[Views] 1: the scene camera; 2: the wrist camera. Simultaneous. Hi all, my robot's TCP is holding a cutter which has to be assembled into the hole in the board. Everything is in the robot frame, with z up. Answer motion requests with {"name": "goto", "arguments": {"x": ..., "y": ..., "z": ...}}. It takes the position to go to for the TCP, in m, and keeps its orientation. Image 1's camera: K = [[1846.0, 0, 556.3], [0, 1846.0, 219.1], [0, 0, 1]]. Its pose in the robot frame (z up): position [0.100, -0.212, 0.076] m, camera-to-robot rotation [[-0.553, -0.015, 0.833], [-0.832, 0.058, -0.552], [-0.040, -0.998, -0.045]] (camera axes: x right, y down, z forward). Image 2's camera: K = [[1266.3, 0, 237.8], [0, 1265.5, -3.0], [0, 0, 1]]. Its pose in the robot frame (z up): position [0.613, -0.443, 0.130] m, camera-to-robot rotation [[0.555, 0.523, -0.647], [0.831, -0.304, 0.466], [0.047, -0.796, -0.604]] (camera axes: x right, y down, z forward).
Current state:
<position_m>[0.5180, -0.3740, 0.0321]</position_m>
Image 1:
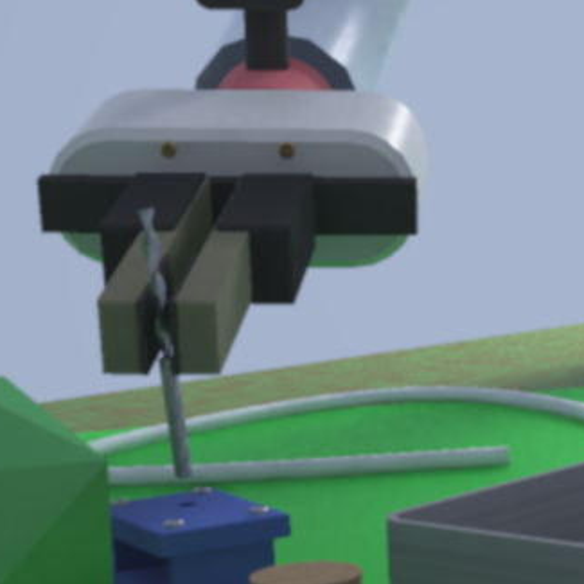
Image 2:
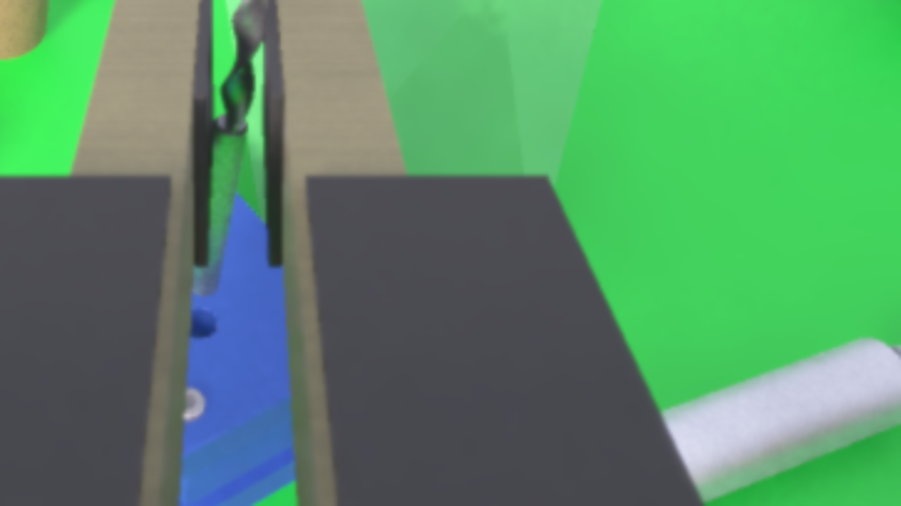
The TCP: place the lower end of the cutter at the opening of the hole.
{"name": "goto", "arguments": {"x": 0.5183, "y": -0.3744, "z": 0.0251}}

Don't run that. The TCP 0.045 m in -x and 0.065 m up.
{"name": "goto", "arguments": {"x": 0.4730, "y": -0.3740, "z": 0.0971}}
